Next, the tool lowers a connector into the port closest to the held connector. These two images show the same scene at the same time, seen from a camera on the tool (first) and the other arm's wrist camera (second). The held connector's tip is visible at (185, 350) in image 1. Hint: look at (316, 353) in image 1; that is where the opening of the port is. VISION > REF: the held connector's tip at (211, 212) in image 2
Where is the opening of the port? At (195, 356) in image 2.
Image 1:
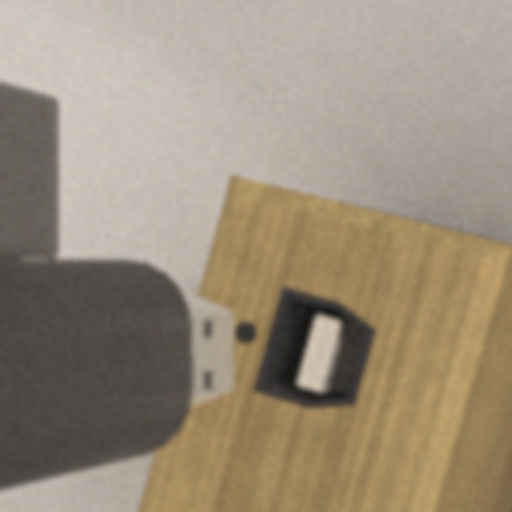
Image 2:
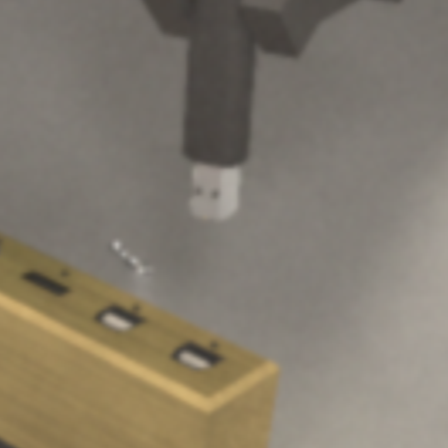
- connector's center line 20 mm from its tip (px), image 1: (75, 363)
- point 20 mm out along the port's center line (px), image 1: (238, 348)
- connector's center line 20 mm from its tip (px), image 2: (217, 119)
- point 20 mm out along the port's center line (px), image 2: (207, 271)
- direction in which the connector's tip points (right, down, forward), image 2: [-0.05, 0.94, 0.33]
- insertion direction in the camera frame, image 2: [-0.11, 0.94, 0.34]
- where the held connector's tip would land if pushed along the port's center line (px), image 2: (192, 357)
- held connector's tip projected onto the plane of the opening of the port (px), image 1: (325, 358)
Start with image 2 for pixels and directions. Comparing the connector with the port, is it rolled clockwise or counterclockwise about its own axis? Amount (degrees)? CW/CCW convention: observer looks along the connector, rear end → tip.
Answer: 15.2 deg counterclockwise
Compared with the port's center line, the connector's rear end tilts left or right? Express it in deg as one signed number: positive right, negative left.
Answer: -3.7
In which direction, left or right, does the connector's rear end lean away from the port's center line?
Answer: left
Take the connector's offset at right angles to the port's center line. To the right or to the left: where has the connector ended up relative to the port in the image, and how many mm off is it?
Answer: To the left, 0.7 mm
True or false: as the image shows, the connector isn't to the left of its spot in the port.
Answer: False
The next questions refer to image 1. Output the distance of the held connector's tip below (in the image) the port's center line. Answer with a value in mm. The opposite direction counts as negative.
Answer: 0.4
